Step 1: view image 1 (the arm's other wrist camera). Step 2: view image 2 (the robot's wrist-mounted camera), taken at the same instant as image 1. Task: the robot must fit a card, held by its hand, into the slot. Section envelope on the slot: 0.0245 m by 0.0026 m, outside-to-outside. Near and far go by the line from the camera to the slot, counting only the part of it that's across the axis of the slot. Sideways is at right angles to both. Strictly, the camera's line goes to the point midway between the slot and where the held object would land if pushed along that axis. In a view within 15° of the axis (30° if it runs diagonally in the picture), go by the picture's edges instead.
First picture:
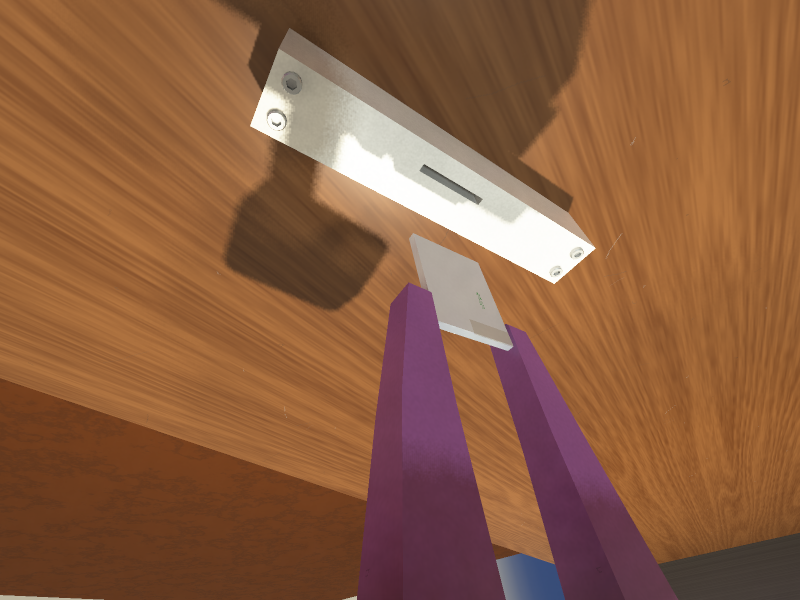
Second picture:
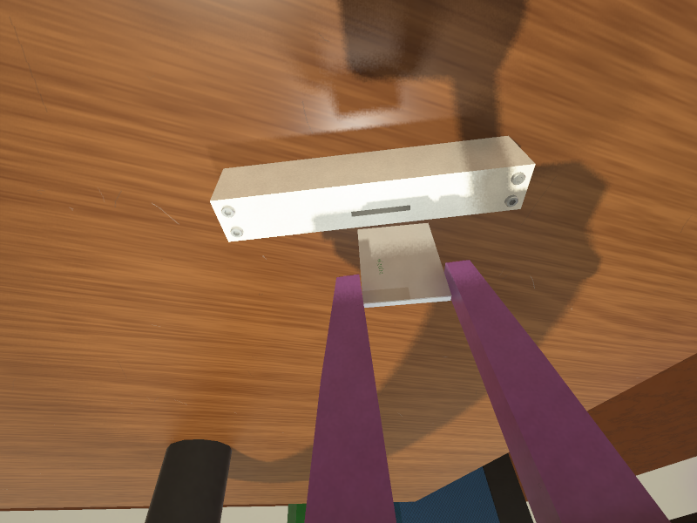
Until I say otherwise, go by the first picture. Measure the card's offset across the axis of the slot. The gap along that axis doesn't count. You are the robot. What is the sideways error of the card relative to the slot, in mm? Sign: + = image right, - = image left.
-8.7 mm
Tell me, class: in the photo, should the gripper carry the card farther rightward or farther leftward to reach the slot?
It should carry it farther rightward.
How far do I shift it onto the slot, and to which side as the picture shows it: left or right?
8.7 mm to the right
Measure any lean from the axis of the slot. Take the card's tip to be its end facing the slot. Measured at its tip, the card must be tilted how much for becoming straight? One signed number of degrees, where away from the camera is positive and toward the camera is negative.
+2°
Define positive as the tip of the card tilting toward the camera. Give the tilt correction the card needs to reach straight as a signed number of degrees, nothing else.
-2
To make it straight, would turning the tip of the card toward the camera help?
No
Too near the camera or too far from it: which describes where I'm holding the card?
Too far from it.
